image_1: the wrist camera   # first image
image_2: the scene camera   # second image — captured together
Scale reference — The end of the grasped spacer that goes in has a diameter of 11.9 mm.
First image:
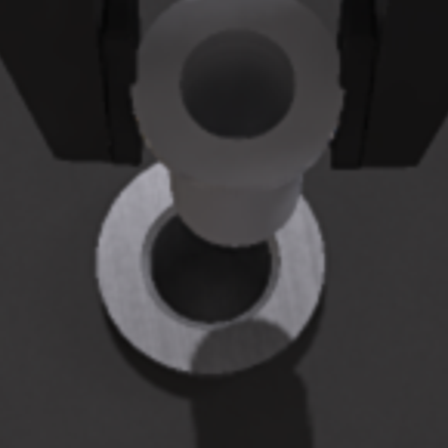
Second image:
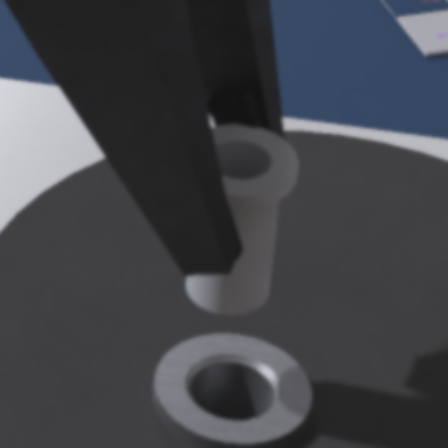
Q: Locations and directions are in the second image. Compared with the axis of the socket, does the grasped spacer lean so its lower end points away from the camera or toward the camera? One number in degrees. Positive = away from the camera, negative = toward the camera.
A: +1

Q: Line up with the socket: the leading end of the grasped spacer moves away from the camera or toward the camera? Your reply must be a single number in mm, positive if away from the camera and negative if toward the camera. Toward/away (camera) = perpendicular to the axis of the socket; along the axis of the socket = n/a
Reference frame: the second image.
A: -2.7

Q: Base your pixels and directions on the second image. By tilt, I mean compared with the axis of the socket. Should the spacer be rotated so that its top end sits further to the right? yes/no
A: yes
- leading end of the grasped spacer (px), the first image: (235, 183)
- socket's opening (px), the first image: (210, 261)
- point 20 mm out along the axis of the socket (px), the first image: (211, 208)
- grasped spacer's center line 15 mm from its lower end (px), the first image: (236, 124)
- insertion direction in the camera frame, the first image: [-0.01, 0.10, 0.99]
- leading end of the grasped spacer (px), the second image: (227, 287)
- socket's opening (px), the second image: (233, 386)
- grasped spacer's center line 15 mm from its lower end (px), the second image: (235, 206)
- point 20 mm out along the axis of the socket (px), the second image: (248, 285)
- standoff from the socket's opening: 16.7 mm
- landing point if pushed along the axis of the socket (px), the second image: (215, 371)
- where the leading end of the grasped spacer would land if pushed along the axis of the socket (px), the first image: (232, 229)
